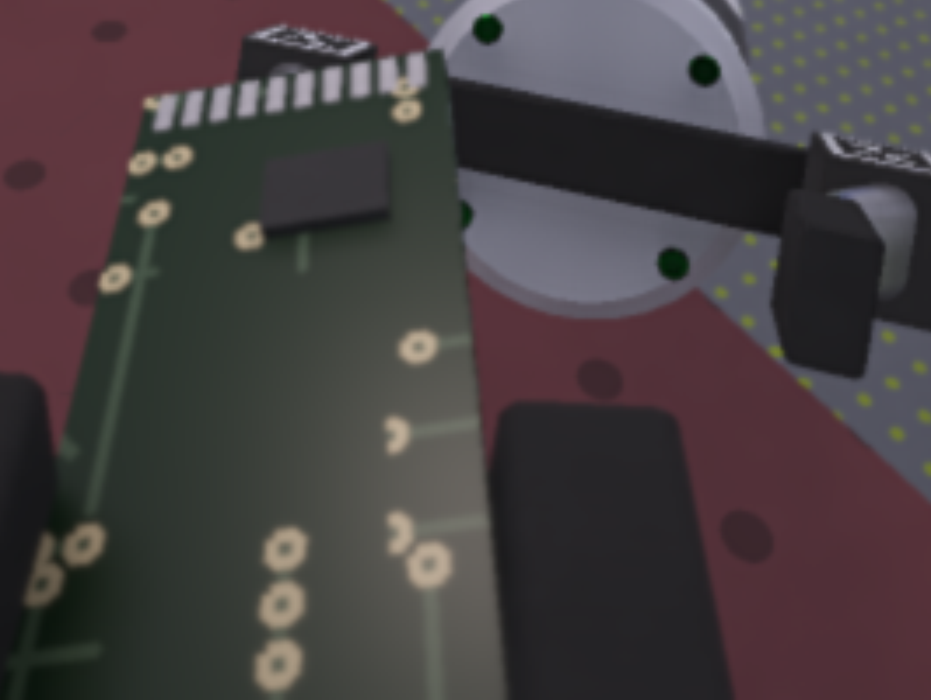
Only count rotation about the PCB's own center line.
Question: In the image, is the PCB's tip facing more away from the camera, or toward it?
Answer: Away

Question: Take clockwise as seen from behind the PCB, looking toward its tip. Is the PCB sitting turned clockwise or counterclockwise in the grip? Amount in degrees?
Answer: Counterclockwise, 14°

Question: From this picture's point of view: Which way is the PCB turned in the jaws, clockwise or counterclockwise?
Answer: Counterclockwise

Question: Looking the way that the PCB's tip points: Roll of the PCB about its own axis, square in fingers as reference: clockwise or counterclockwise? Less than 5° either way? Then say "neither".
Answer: Counterclockwise
